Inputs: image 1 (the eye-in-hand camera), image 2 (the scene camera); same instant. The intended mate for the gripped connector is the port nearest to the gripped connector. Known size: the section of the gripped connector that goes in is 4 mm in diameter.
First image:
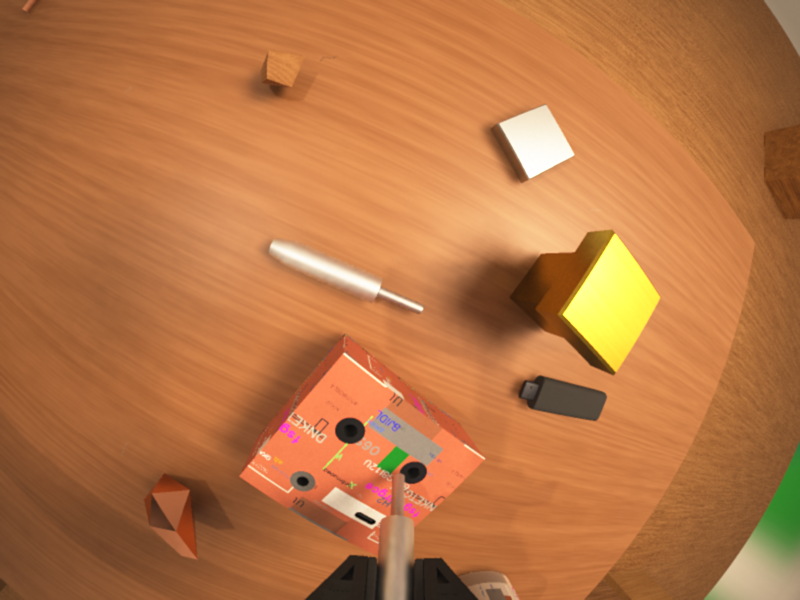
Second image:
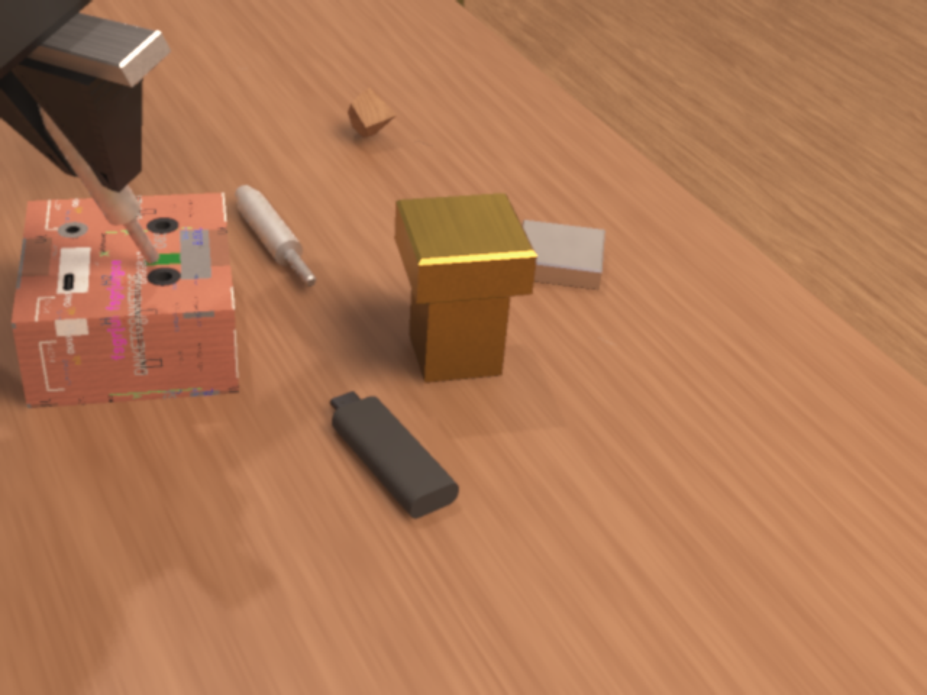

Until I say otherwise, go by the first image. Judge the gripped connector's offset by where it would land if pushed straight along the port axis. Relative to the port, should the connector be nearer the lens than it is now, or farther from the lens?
Farther

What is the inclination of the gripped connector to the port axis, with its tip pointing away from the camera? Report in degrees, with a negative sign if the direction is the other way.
-17.4

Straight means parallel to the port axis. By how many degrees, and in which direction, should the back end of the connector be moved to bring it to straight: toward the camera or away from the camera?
17.4°, toward the camera

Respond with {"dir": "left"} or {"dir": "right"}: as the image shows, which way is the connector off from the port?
{"dir": "left"}

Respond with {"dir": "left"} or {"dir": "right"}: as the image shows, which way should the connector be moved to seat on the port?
{"dir": "right"}

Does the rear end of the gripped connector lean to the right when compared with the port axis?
no

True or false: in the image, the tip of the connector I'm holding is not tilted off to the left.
True

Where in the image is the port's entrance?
(413, 472)

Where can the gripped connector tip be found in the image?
(398, 475)

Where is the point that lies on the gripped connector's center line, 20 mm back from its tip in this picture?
(396, 528)

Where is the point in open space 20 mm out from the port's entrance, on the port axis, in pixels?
(426, 509)

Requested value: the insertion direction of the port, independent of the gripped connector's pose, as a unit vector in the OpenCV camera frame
[-0.16, -0.10, 0.98]

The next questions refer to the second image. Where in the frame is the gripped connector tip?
(153, 259)

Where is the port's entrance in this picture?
(163, 276)

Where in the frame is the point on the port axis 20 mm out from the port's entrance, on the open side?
(158, 215)

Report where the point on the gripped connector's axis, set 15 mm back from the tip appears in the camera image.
(129, 220)

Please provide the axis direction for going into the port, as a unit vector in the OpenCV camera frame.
[-0.07, 0.79, 0.61]

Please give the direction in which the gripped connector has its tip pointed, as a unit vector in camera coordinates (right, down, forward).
[0.27, 0.65, 0.71]

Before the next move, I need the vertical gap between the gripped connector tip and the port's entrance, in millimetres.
2.6 mm

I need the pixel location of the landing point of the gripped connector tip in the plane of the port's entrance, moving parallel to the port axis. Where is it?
(154, 267)

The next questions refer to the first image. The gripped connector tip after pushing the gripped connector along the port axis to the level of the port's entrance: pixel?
(397, 471)
